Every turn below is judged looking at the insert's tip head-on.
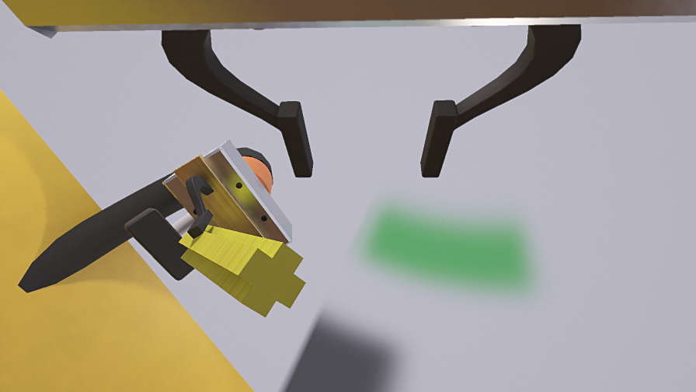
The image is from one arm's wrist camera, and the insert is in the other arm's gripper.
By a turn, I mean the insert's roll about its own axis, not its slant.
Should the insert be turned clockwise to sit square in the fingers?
Yes
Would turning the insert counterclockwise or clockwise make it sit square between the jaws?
Clockwise
